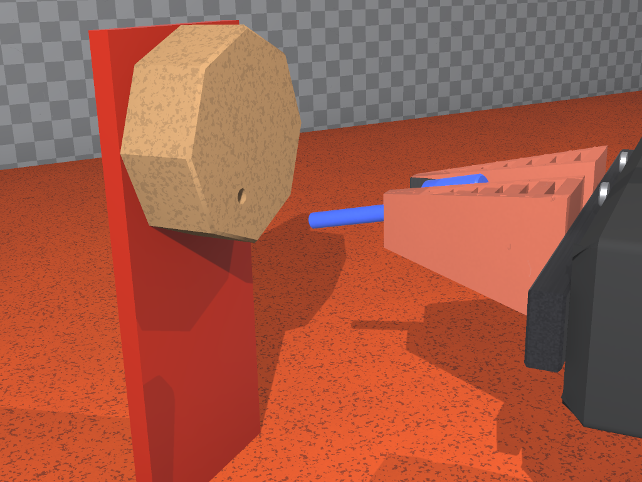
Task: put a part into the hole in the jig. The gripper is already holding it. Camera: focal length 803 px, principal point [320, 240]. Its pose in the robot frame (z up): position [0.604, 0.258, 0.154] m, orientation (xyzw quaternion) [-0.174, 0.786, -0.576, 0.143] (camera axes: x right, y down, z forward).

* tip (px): [311, 220]
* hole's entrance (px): [241, 196]
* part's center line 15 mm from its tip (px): [361, 215]
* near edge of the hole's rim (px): [237, 195]
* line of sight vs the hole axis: 59 deg
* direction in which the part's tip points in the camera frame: [-0.87, 0.08, 0.49]
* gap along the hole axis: 22.0 mm
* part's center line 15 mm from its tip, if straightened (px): [363, 226]
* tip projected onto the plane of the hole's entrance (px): [241, 213]

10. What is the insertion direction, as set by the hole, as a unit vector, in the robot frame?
[1.00, 0.00, 0.00]

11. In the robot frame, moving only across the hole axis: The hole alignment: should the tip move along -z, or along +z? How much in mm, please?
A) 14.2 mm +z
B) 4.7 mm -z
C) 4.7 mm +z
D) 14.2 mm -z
C

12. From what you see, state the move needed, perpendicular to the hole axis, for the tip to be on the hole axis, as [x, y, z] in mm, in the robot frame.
[0.0, -0.6, 4.7]

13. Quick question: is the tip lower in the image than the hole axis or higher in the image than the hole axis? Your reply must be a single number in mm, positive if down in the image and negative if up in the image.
4.6

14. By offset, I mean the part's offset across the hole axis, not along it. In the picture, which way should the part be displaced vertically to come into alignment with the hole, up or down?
Up

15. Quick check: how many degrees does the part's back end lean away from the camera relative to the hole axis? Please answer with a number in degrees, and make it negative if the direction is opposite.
-5

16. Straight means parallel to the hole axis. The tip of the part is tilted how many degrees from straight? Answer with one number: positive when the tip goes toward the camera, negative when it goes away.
-5°
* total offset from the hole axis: 4.7 mm
